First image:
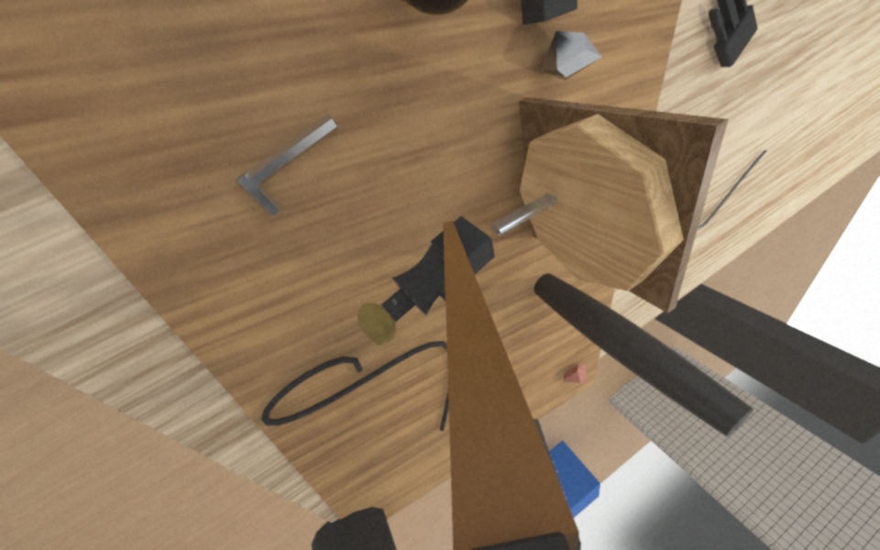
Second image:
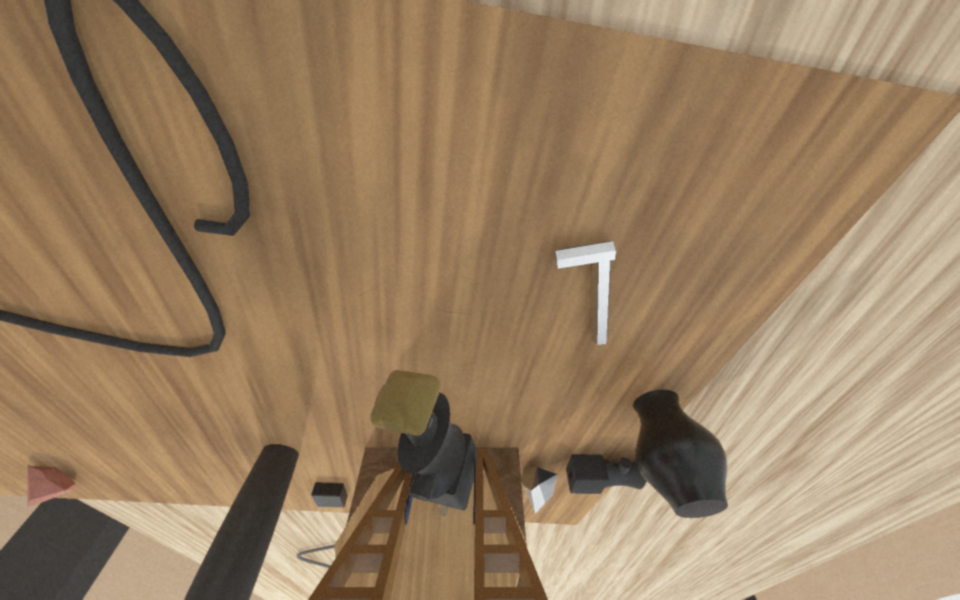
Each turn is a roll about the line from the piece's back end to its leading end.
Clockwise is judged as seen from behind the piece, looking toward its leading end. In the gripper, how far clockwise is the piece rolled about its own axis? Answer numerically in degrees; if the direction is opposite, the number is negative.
+15
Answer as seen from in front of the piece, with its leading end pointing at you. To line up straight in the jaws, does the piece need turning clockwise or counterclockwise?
clockwise
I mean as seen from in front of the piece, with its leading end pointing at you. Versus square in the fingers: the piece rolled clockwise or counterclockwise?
counterclockwise
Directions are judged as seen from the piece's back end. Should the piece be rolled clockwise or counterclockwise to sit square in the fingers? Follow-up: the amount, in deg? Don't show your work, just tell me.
counterclockwise, 15°
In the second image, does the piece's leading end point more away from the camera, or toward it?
away
